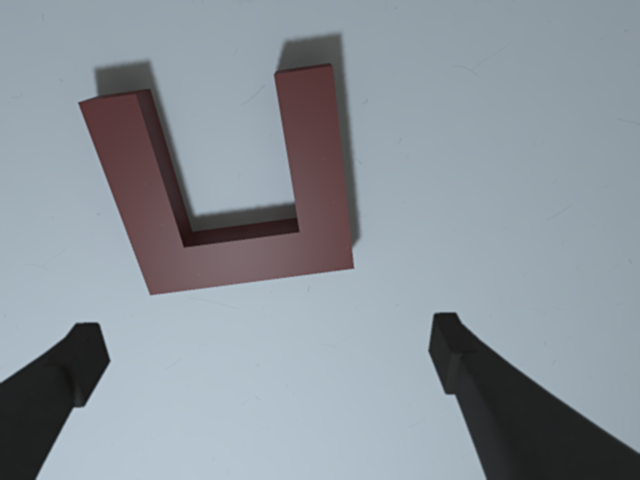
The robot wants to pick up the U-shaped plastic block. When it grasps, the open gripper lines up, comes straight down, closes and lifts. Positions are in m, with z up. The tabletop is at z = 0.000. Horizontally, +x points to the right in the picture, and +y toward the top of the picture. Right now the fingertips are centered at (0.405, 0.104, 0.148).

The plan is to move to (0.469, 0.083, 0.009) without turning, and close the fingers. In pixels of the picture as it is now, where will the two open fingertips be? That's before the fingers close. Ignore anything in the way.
(323, 208) and (467, 205)

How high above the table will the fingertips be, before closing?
0.009 m

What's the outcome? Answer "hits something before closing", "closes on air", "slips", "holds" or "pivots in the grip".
hits something before closing

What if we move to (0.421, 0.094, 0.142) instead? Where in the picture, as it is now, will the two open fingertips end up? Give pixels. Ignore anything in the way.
(178, 352) and (472, 343)
